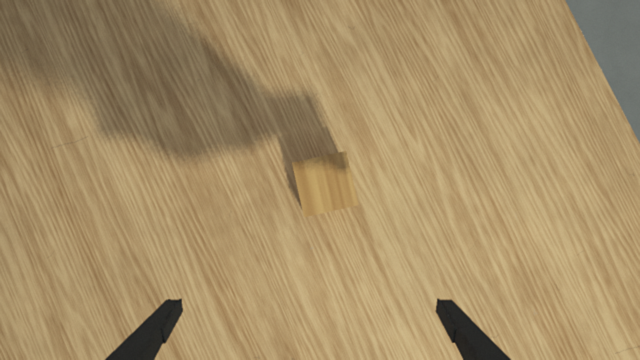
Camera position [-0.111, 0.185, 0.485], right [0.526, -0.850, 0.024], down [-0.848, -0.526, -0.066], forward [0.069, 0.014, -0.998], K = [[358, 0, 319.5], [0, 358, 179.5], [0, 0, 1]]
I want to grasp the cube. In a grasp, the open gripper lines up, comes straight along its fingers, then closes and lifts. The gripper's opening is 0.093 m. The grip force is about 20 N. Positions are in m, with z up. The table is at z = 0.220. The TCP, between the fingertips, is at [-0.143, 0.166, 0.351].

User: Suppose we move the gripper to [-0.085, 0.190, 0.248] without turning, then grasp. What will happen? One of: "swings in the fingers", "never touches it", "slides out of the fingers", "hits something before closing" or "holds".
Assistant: holds
